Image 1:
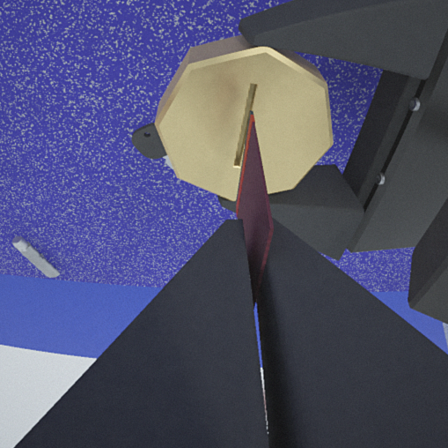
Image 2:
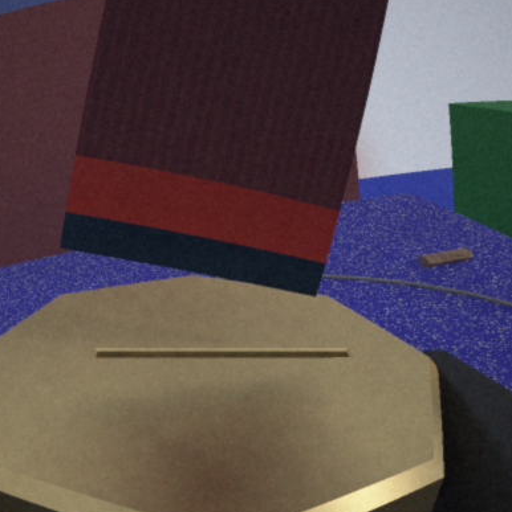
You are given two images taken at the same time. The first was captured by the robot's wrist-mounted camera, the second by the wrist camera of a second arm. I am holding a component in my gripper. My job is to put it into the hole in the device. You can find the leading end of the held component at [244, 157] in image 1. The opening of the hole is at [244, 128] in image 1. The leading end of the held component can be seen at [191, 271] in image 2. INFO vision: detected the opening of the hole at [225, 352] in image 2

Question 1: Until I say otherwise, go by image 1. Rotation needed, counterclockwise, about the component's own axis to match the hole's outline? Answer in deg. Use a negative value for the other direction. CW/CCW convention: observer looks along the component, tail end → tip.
-1

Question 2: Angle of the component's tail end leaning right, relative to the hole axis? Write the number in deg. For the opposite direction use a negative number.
-1

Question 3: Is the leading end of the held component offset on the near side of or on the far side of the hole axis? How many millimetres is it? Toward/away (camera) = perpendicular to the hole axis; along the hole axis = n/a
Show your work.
Image 1: tip at [244, 157], hole at [244, 128]
Image 2: tip at [191, 271], hole at [225, 352]
Let g be the gap along the axis, d the offset away from image 1's camera, and s the offset to the right in image 1
s ≈ -1.5 mm
In image 1 it looks 8.4 mm out along the axis: 0.52 g + 0.85 d + 0.01 s = 8.4
In image 2 it looks 8.6 mm out along the axis: 0.89 g - 0.19 d - 0.42 s = 8.6
Solving: g = 9.8 mm, d = 3.9 mm
=> far side, 3.9 mm

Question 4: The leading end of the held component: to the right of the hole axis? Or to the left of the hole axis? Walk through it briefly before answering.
Tip at [244, 157], hole at [244, 128]
Gap along the axis ≈ 9.8 mm
Pushed straight in, it lands at [241, 139]
Its miss has a component of 4.9 px left
Scale that way ≈ 3.25 px/mm
Offset = 4.9 / 3.25 = 1.5 mm
=> left

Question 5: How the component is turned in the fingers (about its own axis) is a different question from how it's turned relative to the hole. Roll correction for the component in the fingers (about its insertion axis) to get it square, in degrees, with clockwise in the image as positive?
-8°

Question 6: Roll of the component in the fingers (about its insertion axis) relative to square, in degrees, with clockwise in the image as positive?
8°

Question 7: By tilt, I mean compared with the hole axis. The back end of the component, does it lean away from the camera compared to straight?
No

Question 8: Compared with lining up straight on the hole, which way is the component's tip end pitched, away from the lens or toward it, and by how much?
Away from the lens, 12°
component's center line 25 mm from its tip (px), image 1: [247, 200]
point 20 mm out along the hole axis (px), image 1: [251, 167]
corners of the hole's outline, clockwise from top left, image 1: [250, 84], [257, 84], [239, 167], [233, 166]
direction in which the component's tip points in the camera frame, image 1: [0.03, -0.53, 0.85]
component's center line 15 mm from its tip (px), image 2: [222, 134]
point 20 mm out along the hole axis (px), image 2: [234, 178]
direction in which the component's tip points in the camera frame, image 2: [-0.20, 0.91, 0.37]
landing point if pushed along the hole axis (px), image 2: [189, 351]

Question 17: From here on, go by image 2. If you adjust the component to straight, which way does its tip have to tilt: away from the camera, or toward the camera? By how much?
Away from the camera, 6 degrees

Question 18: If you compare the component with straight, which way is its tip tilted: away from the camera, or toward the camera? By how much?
Toward the camera, 6 degrees
